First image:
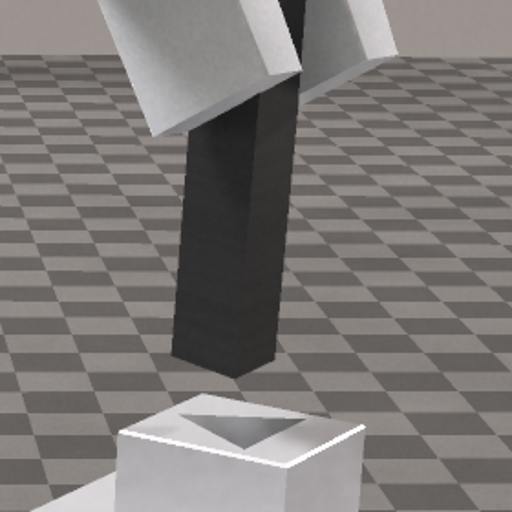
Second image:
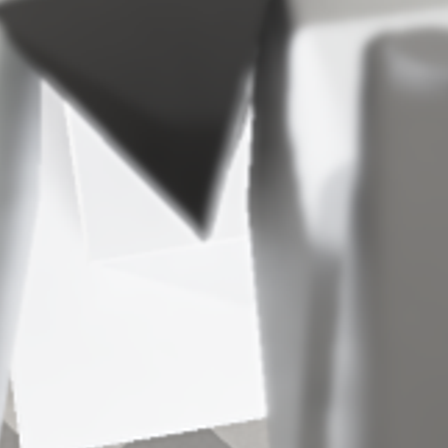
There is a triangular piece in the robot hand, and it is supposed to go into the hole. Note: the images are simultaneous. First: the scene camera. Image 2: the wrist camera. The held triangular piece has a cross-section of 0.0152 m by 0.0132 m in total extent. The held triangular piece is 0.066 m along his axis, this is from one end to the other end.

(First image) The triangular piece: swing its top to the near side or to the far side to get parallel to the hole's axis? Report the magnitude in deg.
2 degrees to the near side
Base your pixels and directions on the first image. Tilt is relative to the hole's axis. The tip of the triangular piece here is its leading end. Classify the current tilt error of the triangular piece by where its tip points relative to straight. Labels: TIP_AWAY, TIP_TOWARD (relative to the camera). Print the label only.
TIP_TOWARD
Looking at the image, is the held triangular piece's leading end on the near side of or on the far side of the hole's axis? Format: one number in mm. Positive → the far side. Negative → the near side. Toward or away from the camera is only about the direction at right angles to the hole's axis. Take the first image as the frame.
+3
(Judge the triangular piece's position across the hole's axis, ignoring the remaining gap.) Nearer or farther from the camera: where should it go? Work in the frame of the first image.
nearer
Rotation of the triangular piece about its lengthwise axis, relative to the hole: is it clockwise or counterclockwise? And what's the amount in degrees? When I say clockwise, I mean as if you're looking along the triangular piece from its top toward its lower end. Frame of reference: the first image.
6 degrees counterclockwise
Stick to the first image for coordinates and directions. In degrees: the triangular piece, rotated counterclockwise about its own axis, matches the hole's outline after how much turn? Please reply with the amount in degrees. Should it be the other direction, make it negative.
-6
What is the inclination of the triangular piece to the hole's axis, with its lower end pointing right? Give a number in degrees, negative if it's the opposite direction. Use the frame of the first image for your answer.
-1
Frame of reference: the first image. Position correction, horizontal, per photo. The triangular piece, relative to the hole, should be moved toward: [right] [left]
Right
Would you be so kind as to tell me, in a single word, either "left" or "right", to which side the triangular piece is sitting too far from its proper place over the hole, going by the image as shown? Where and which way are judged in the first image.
left
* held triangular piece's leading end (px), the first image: (226, 365)
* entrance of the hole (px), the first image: (242, 427)
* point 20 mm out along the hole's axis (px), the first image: (250, 291)
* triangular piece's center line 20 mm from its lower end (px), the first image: (238, 226)
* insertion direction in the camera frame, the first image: [-0.01, 0.93, 0.37]
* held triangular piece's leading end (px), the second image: (185, 138)
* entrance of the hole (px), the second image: (195, 97)
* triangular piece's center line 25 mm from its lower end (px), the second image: (178, 117)
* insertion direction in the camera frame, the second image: [-0.05, 0.19, 0.98]
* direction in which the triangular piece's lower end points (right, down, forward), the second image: [0.00, 0.18, 0.98]
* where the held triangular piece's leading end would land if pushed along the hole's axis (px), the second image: (183, 143)
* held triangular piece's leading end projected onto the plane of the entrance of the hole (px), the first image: (223, 419)
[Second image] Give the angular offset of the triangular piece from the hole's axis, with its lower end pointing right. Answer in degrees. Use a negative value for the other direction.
+3
